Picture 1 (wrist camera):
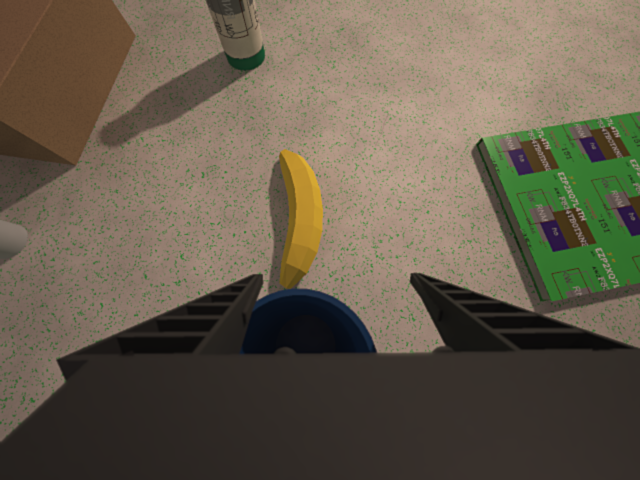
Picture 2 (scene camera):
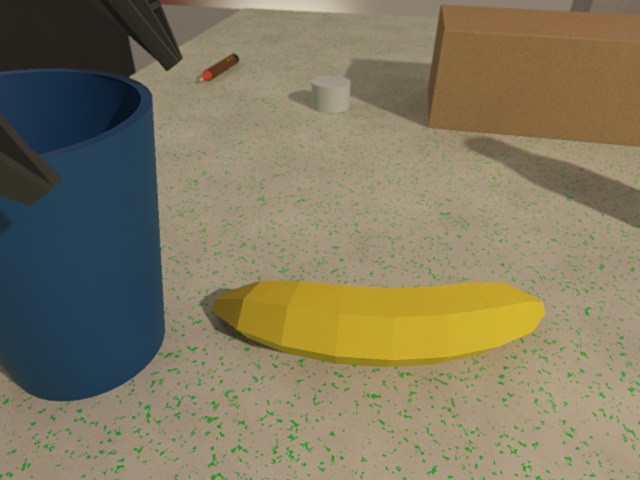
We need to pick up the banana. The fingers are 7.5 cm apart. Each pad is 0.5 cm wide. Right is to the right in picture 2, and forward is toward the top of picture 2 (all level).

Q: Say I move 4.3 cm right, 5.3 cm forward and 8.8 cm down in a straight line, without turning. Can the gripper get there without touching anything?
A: No.
